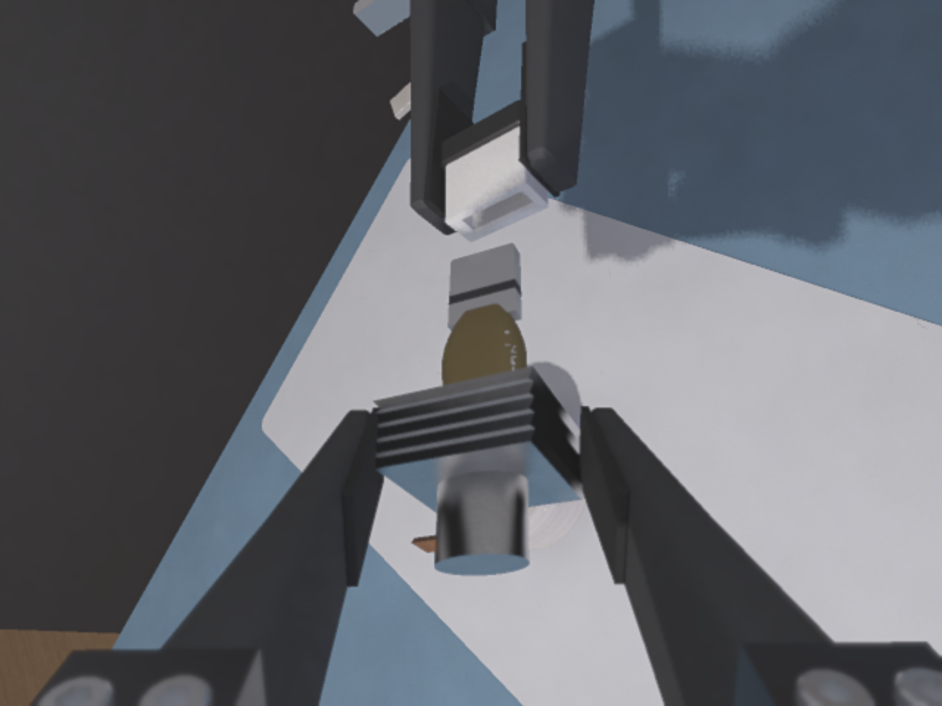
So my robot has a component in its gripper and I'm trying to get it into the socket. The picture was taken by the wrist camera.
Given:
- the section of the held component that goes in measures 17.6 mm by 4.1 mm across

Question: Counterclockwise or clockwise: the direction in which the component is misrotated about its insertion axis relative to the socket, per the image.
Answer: clockwise

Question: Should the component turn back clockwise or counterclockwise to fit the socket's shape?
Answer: counterclockwise

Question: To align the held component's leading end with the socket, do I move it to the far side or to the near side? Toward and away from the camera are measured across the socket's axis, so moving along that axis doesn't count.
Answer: near side

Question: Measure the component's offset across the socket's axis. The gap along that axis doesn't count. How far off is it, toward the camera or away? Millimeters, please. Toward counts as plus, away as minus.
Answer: -1.7 mm

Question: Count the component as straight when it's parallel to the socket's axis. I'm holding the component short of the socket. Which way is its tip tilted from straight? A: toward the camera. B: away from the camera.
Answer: B

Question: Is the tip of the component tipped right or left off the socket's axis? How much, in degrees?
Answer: 2° right

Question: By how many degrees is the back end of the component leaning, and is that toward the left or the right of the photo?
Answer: 2°, toward the left.

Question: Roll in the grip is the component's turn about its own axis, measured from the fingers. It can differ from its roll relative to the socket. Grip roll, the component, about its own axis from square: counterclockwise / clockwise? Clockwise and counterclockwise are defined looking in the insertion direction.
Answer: counterclockwise

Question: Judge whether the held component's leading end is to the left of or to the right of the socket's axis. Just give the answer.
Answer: left

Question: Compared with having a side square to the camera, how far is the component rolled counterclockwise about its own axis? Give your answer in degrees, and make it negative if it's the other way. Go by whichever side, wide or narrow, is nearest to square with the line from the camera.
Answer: 24

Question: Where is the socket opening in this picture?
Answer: x=496, y=214

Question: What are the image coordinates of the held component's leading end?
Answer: x=485, y=255

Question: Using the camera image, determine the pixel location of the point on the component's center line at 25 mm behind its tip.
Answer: x=484, y=337

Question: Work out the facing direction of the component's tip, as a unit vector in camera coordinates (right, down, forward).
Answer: [0.02, -0.84, 0.54]

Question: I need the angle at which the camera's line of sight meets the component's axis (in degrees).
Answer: 50

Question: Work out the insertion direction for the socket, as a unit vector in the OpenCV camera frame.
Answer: [-0.01, -0.88, 0.47]

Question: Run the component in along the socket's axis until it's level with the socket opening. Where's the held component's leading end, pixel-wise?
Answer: x=484, y=218

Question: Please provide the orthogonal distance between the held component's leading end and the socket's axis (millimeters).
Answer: 3.6

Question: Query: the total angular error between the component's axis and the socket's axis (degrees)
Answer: 5
